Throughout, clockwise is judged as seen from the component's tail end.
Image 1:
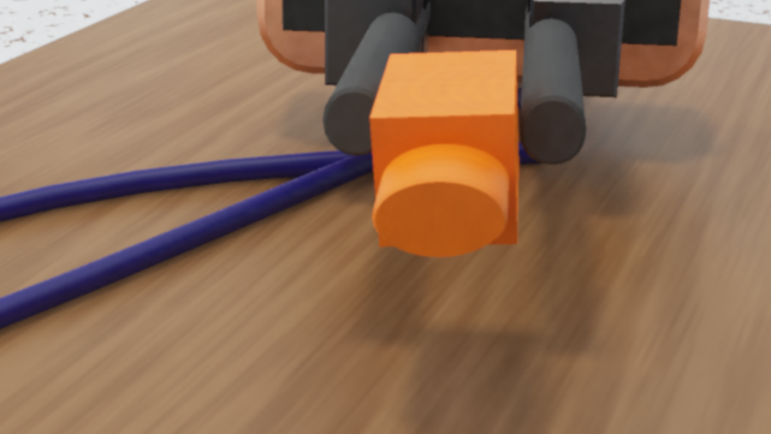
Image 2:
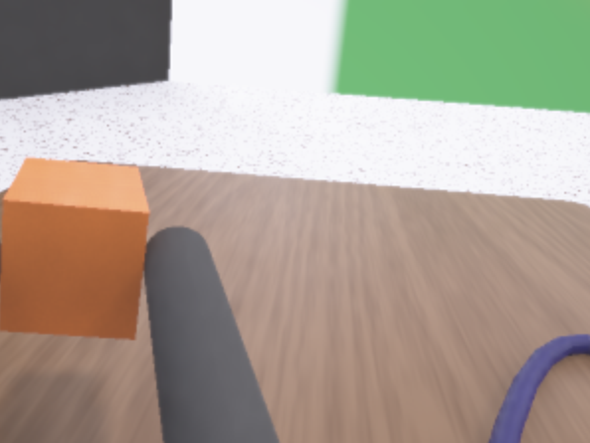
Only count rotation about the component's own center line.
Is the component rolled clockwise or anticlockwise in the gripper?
clockwise

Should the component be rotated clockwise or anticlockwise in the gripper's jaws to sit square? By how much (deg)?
anticlockwise, 4 degrees
